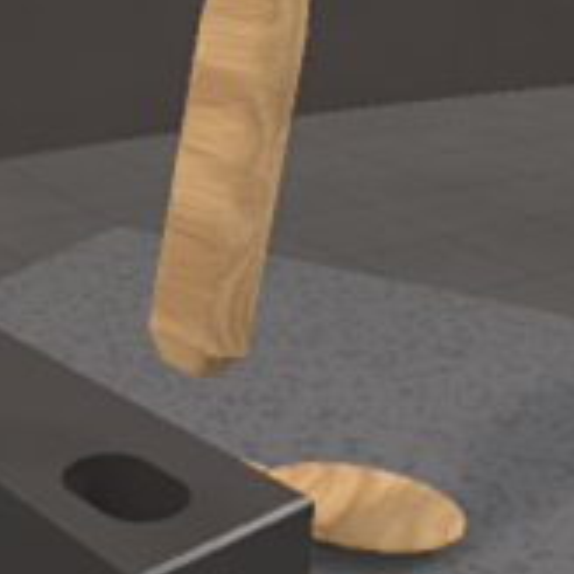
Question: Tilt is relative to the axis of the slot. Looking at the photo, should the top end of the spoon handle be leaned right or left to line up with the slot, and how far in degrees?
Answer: Left, 11°

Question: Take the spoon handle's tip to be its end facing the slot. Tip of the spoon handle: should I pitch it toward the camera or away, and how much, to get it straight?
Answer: Away, 9°

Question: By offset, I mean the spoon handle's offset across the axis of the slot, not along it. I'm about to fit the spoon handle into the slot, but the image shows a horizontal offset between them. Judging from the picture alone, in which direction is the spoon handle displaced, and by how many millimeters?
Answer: Right, 9.5 mm.

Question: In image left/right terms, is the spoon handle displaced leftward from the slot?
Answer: No

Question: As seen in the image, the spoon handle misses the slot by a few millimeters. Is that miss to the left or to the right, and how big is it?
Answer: To the right, 9.5 mm

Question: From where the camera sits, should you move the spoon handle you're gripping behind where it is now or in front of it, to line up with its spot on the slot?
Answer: In front

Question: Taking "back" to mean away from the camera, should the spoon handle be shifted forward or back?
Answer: forward

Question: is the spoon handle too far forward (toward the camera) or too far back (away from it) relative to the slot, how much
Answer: too far back, 11.9 mm
